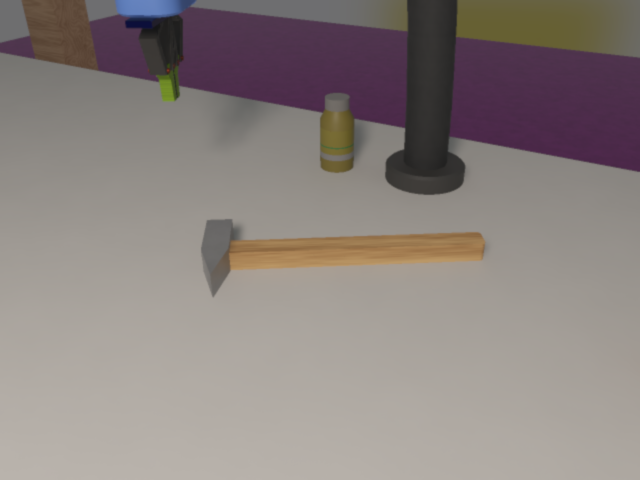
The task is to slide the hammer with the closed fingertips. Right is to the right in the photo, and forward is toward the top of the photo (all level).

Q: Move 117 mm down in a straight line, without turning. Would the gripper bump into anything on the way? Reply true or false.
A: false
